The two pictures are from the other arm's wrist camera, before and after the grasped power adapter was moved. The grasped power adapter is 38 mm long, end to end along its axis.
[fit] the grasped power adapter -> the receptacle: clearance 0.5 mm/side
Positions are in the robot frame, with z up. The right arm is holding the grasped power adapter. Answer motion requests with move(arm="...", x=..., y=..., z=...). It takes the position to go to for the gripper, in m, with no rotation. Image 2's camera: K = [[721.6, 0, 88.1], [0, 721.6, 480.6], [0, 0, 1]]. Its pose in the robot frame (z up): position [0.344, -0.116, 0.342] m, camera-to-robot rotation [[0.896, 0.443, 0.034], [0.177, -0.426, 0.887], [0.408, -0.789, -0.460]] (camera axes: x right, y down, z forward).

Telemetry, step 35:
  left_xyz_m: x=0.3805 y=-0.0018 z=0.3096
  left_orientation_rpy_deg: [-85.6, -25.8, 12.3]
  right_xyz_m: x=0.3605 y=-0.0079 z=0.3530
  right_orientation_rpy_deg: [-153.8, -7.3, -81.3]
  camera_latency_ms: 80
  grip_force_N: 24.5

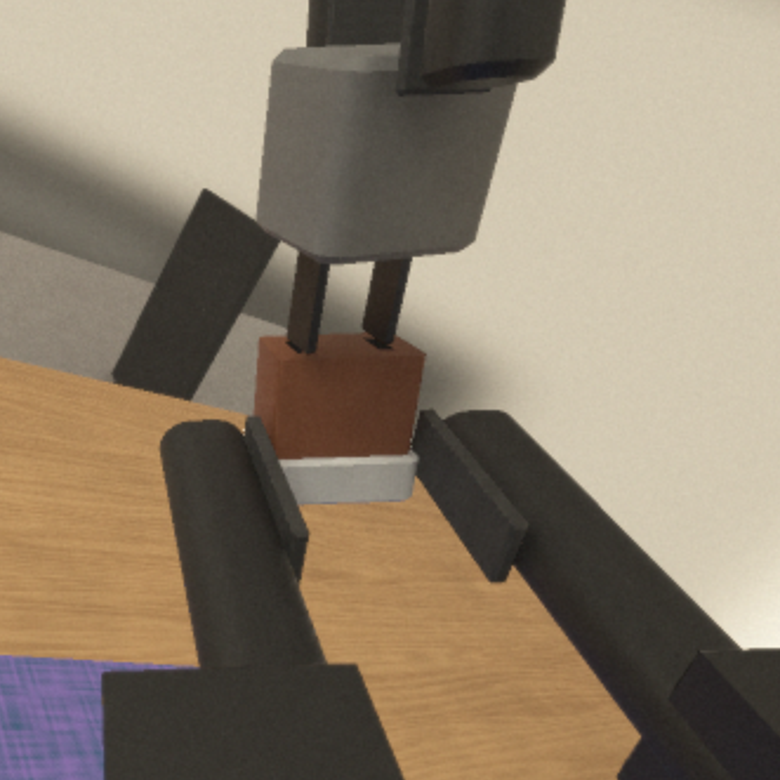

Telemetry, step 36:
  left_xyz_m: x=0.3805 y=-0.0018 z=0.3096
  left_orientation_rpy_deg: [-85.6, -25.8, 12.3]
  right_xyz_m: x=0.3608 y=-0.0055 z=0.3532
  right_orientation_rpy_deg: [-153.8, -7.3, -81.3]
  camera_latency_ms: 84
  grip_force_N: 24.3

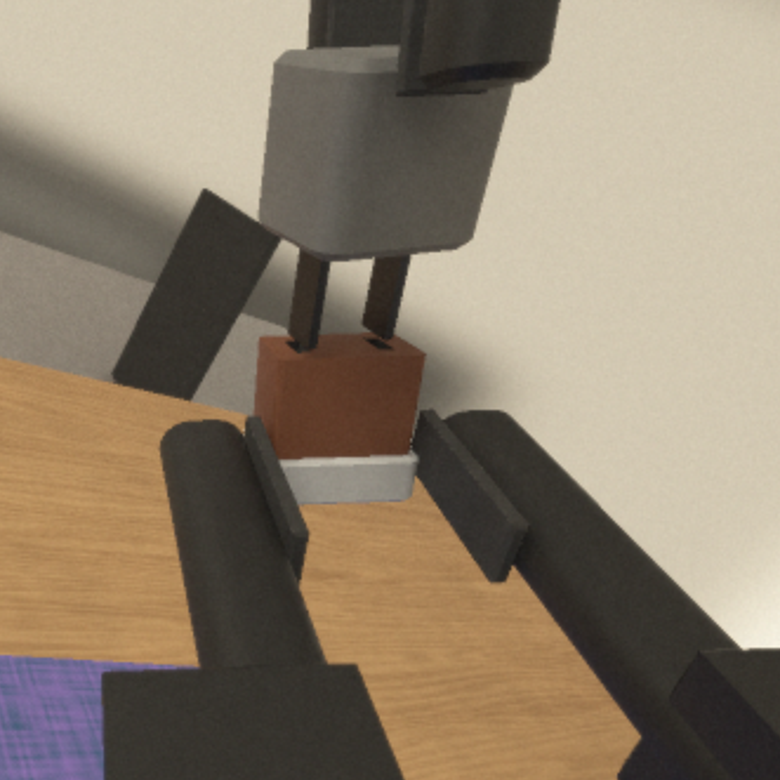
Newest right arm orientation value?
[-153.8, -7.3, -81.3]

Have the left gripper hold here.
move(arm="left", x=0.3805, y=-0.0018, z=0.3096)

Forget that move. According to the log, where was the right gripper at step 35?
x=0.3605 y=-0.0079 z=0.3530
